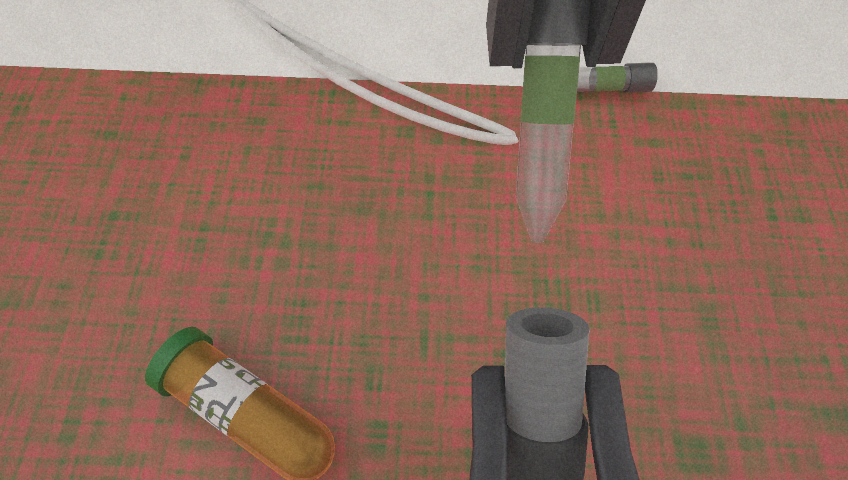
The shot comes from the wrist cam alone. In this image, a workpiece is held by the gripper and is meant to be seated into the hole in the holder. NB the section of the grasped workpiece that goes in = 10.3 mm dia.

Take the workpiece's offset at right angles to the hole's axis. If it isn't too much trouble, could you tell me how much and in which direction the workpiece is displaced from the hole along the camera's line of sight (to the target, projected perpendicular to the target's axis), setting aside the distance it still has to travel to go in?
3.6 mm away from the camera

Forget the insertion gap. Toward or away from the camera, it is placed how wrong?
Too far away from the camera

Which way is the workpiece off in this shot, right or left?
It's off to the left.

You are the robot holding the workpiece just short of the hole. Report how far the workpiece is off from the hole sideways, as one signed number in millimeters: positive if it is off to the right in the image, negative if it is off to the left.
-2.9 mm

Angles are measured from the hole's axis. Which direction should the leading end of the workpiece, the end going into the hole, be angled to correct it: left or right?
right

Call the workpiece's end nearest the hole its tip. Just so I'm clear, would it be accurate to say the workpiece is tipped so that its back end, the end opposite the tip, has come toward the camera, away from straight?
No

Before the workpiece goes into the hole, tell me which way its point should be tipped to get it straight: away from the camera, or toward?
Away
